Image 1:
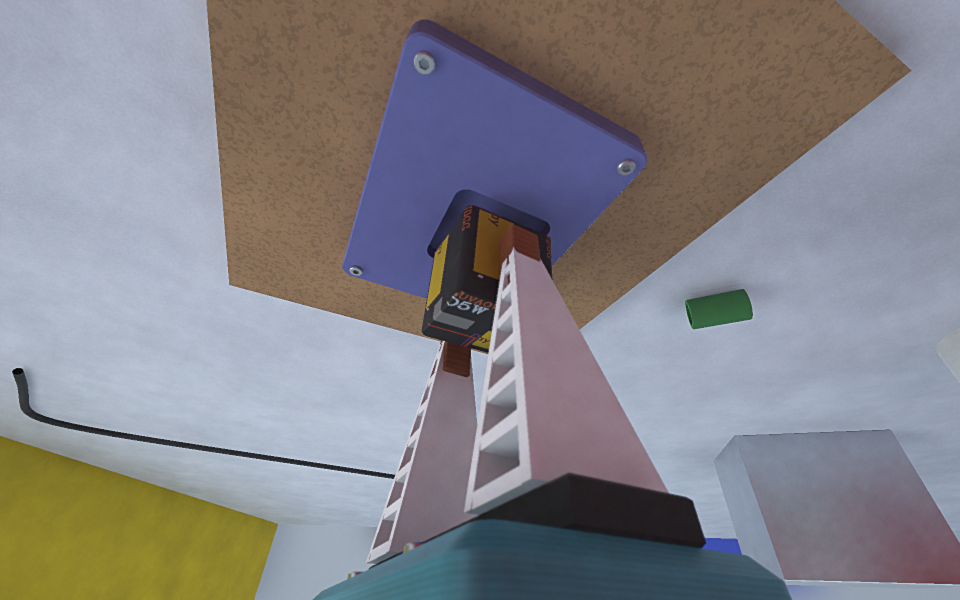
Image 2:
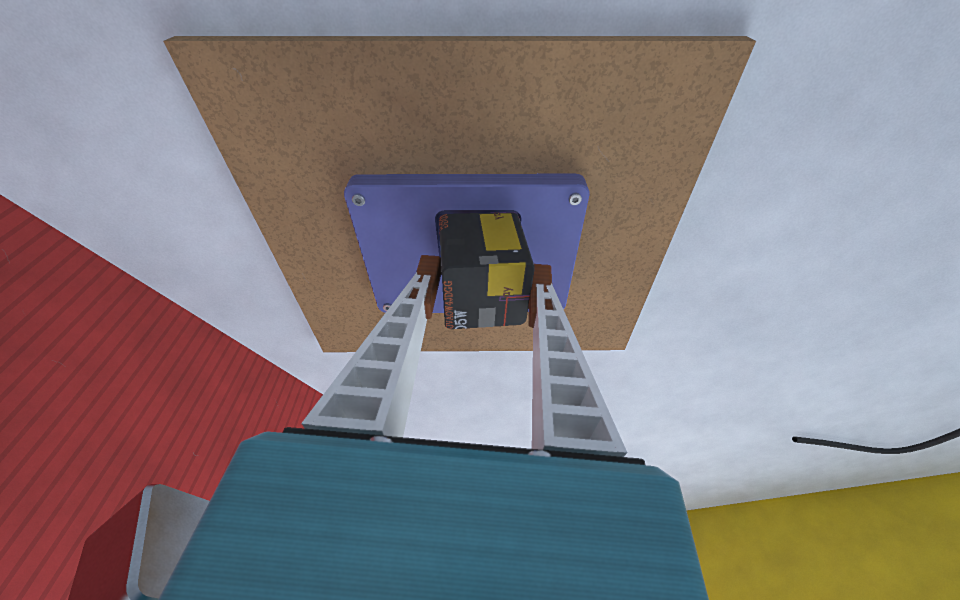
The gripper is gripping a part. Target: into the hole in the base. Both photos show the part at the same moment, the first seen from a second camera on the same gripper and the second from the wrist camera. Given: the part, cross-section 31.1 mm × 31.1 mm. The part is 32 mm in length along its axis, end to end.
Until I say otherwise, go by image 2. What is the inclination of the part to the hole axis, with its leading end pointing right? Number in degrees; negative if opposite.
-6
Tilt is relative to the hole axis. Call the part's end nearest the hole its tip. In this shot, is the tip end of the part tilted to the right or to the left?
It's tilted to the left.
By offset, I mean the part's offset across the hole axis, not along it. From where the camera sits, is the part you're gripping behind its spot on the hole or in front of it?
In front
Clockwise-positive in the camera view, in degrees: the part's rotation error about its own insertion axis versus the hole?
2°
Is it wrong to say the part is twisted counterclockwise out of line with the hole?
Yes
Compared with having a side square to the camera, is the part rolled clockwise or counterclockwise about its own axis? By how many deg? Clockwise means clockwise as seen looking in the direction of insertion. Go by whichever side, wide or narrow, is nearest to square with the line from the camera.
9 deg clockwise
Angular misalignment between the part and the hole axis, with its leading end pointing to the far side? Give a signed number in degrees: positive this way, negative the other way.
1
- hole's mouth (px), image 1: (486, 240)
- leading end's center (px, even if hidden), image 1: (490, 246)
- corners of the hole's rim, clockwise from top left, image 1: (459, 185), (555, 225), (506, 283), (423, 255)
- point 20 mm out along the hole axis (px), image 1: (484, 285)
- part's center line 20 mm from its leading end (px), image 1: (486, 295)
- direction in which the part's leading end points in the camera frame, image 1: [0.06, -0.85, 0.52]
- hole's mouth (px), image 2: (478, 245)
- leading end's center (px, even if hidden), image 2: (478, 244)
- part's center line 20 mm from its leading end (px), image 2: (483, 276)
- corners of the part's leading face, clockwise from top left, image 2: (440, 214), (517, 212), (511, 270), (443, 274)
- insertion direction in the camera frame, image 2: [-0.01, -0.72, 0.70]
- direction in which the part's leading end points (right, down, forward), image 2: [-0.12, -0.70, 0.71]
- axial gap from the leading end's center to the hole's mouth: 2.1 mm
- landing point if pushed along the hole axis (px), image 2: (478, 241)
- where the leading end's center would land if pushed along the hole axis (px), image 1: (490, 242)
